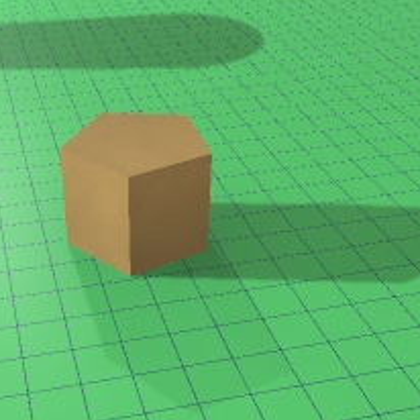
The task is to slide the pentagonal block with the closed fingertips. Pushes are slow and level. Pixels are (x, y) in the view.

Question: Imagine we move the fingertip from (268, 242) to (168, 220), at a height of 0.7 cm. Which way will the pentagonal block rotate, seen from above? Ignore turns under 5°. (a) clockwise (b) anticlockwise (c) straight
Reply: c
